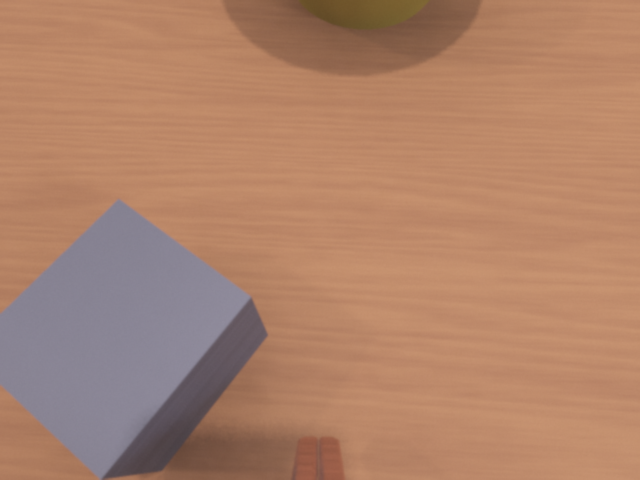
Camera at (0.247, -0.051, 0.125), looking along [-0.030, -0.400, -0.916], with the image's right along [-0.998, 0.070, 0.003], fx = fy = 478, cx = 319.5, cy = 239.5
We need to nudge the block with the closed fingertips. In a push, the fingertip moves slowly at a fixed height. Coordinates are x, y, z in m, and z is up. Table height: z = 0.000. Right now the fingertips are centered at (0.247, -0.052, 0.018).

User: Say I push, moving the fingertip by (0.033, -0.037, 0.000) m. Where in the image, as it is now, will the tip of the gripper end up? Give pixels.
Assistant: (167, 288)

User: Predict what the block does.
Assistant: It slides, and turns counterclockwise by about 30° (seen from above).

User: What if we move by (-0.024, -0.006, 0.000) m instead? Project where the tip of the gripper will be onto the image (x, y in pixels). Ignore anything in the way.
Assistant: (428, 405)
